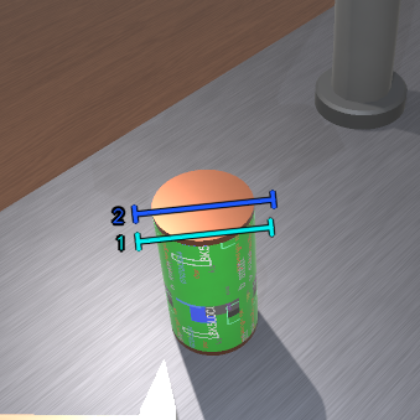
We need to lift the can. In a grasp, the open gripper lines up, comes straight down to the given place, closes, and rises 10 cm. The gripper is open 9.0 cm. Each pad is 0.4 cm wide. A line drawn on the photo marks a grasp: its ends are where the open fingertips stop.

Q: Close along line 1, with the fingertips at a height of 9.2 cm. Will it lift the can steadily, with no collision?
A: Yes.
